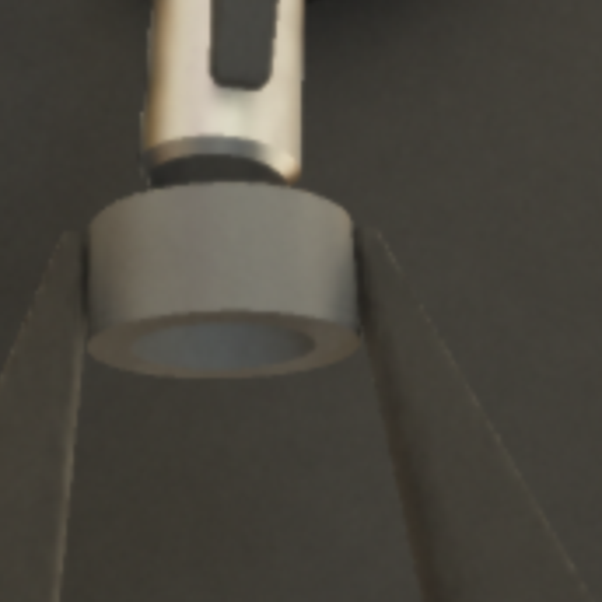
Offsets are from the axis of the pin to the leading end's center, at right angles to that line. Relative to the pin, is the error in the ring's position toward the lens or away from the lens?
Toward the lens

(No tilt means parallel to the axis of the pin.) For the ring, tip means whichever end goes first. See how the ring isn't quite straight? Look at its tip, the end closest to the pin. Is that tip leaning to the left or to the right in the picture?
Left

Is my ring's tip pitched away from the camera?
No.

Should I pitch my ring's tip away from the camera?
Yes.
